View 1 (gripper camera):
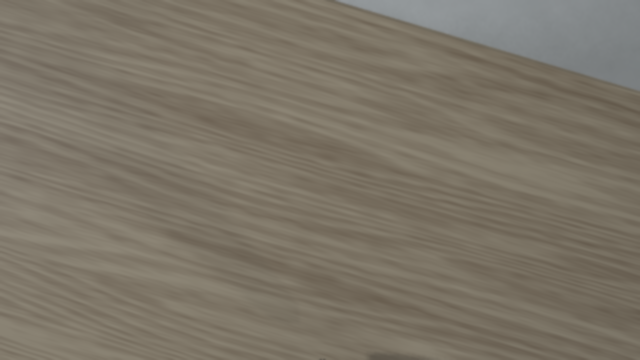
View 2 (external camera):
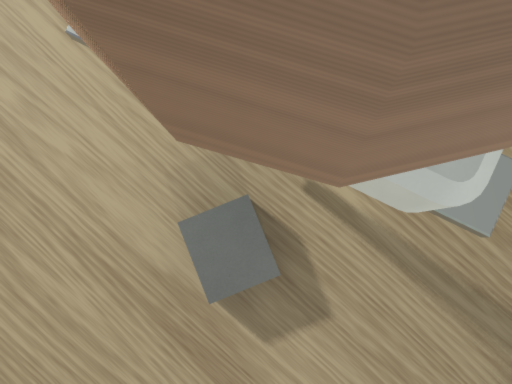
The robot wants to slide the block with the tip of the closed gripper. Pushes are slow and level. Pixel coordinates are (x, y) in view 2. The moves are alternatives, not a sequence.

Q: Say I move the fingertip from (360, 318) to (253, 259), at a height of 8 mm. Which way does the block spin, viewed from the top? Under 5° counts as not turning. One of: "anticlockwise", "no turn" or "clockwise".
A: no turn

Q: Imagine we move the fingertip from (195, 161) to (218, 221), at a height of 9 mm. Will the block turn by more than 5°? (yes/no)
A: no

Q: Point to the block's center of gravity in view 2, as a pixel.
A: (229, 248)

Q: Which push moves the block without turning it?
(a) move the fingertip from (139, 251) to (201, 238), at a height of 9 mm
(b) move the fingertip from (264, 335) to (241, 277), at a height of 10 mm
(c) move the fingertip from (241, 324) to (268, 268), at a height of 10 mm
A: (b)

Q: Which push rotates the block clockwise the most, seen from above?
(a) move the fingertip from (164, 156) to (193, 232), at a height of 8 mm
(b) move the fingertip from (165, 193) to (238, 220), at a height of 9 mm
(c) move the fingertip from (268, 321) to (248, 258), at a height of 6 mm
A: (b)
